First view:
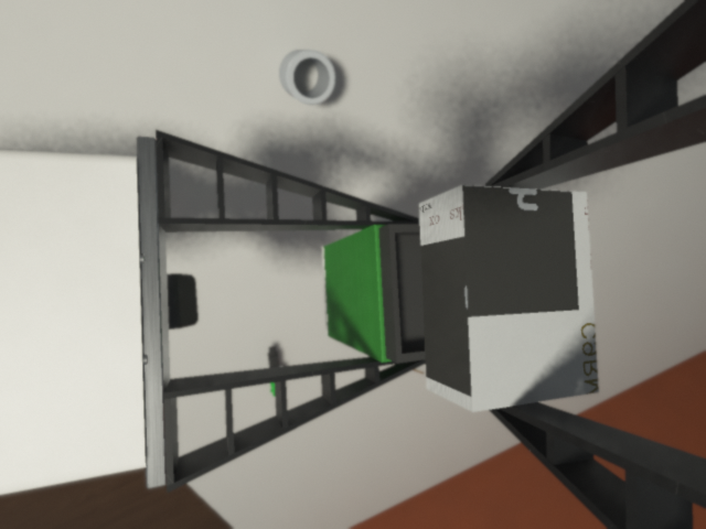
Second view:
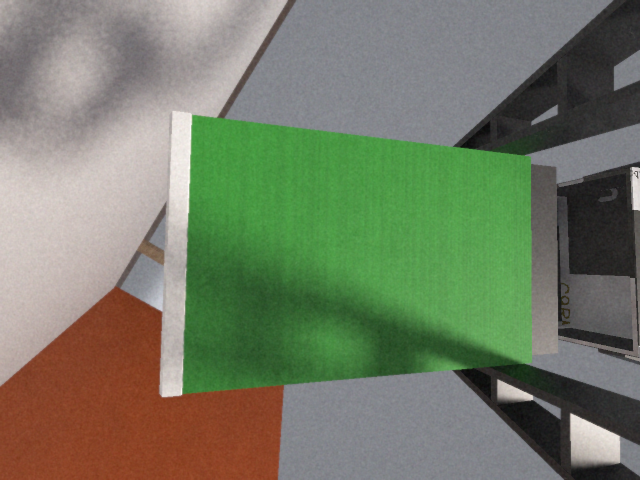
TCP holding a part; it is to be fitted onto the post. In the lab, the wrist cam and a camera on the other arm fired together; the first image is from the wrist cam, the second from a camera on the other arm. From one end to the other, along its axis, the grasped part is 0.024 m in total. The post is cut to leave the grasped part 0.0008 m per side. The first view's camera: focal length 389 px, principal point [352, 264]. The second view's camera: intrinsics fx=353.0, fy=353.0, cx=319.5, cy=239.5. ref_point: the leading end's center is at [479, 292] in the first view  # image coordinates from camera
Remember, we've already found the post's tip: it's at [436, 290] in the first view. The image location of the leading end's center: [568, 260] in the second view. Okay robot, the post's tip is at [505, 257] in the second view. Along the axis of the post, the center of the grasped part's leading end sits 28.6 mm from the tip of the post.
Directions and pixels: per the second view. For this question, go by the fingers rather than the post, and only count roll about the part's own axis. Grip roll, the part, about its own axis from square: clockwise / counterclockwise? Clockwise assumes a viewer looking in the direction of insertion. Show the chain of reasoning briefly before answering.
Across its leading end, its midline runs from [565, 181] to [570, 342]
Square in the fingers, that would run from [561, 182] to [575, 343]
So it's rolled about 3° counterclockwise
Answer: counterclockwise
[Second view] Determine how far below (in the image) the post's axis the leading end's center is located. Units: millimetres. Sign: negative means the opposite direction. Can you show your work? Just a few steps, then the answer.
Leading end at [568, 260], post at [505, 257]
Gap along the axis ≈ 28.6 mm
Pushed straight on, it lands at [505, 259]
Its miss has a component of 1.9 px toward the bottom of the picture
Scale that way ≈ 2.89 px/mm
Offset = 1.9 / 2.89 = 0.7 mm
Answer: 0.7
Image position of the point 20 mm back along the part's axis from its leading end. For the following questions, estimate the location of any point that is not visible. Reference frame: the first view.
[522, 293]
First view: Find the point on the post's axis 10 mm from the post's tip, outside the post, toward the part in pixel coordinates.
[449, 290]
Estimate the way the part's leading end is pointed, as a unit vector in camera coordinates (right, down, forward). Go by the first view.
[-0.31, 0.06, 0.95]
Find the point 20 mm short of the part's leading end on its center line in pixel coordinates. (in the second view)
[607, 261]
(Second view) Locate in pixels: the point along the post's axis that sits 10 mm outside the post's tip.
[528, 258]
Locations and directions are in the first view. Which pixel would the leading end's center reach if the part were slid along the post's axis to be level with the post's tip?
[436, 291]
